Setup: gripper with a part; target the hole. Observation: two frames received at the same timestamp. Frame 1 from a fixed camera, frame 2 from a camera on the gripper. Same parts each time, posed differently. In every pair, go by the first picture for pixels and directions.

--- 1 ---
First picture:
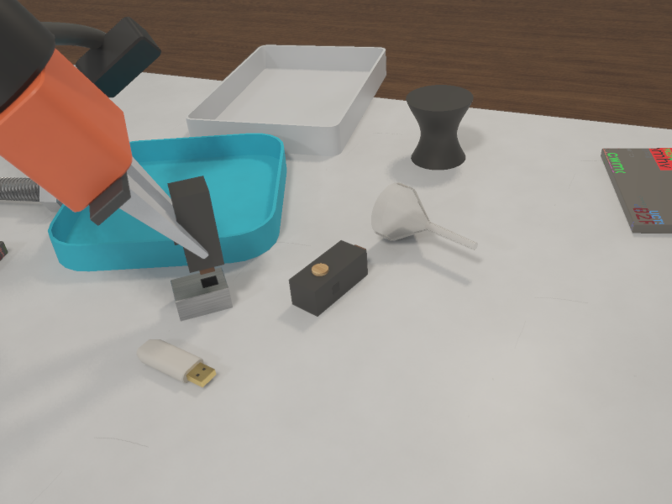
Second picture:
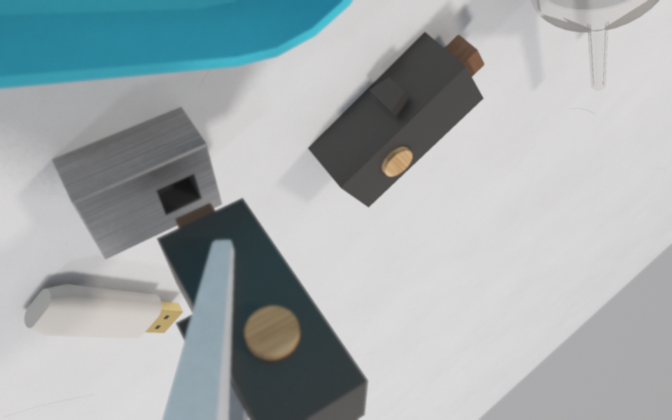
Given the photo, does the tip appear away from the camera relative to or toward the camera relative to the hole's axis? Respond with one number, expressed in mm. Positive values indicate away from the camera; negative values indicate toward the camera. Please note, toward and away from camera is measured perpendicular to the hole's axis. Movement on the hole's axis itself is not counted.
0.0

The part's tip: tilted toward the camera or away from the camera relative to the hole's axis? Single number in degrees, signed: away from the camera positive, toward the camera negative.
0

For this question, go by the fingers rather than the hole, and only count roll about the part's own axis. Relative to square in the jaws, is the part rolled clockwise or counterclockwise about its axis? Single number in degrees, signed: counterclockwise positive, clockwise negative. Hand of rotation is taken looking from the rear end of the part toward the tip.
0

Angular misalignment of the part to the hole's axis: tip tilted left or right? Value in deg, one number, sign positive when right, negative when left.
0
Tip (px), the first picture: (206, 269)
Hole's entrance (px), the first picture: (209, 281)
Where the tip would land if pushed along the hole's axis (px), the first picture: (209, 281)

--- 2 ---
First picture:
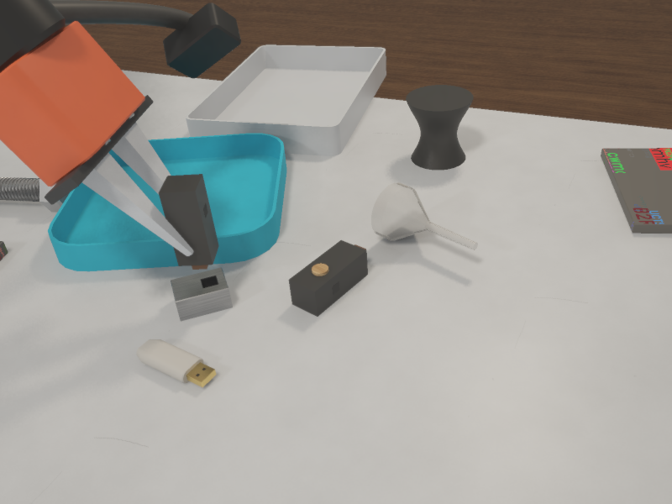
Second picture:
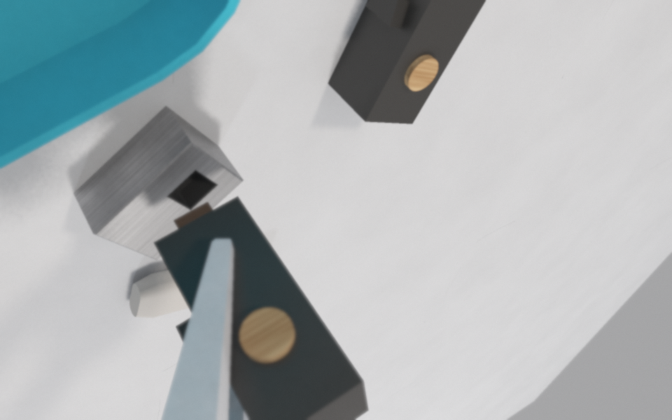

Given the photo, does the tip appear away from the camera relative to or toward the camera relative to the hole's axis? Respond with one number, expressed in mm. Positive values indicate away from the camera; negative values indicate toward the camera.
4.0

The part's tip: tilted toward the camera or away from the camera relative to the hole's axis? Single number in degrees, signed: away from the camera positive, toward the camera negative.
0

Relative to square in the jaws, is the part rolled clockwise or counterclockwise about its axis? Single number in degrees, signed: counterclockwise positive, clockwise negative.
6

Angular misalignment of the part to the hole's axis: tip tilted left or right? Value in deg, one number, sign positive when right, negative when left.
1
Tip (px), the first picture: (201, 265)
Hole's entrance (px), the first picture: (209, 281)
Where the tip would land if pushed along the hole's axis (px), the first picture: (204, 279)
